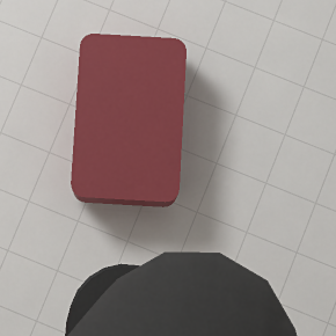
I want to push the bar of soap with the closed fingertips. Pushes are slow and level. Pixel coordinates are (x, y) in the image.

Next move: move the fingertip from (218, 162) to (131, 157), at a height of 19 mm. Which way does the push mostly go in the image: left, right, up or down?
left

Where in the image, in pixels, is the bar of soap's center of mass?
(129, 121)

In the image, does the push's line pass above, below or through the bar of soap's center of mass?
Below it

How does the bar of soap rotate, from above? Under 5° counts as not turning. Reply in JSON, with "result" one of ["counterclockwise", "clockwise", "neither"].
{"result": "clockwise"}
